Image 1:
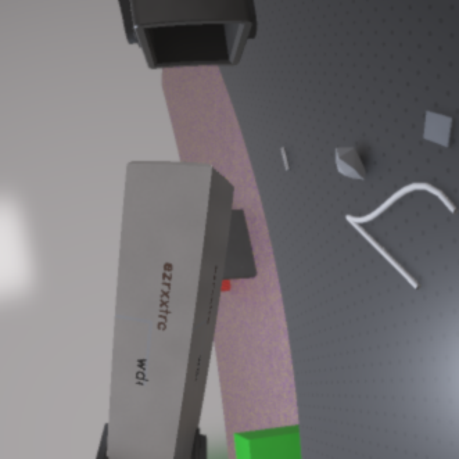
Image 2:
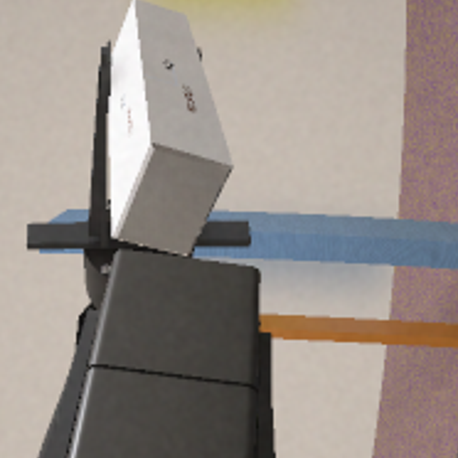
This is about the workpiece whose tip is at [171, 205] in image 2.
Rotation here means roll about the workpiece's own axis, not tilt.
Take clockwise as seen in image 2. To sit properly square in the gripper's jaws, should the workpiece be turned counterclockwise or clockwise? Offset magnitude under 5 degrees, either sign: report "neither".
counterclockwise
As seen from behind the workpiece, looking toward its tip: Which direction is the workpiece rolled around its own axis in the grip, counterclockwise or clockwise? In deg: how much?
18 degrees counterclockwise
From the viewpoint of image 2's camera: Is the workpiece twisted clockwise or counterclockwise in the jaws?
clockwise
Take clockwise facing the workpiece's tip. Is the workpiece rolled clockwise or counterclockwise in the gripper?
clockwise
